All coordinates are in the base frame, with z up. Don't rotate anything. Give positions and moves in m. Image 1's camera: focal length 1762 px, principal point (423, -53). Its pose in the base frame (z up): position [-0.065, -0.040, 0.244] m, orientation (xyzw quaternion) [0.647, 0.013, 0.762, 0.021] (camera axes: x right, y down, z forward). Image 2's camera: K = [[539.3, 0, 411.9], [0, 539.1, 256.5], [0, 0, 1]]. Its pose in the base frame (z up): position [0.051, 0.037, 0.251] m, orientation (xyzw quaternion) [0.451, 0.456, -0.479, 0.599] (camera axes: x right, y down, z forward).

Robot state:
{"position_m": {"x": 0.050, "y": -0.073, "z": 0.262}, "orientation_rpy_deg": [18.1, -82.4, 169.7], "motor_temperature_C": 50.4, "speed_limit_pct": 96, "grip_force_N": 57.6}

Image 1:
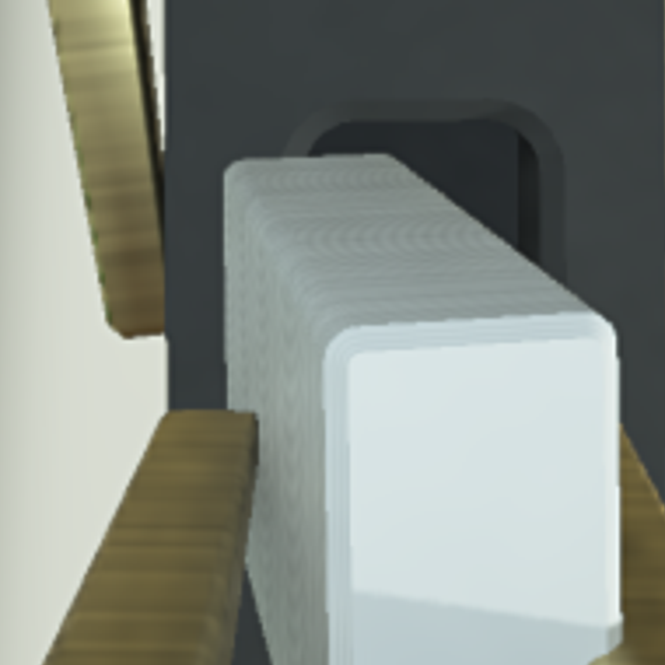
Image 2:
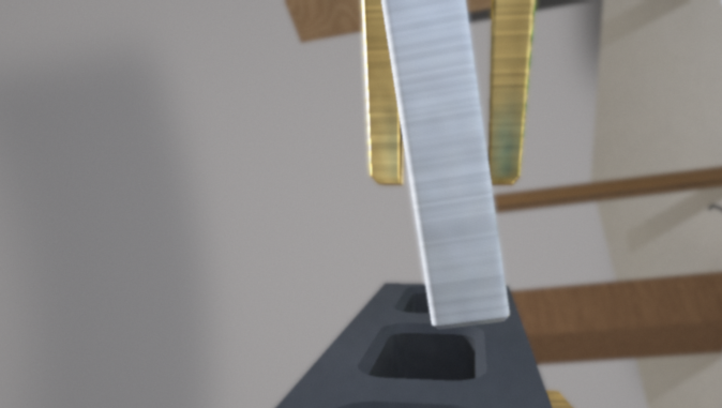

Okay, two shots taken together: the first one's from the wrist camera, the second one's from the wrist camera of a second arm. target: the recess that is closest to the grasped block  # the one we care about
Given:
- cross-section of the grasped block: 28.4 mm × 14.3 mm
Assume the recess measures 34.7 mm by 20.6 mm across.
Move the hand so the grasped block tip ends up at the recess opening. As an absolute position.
{"x": 0.058, "y": -0.074, "z": 0.272}

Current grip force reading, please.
57.6 N
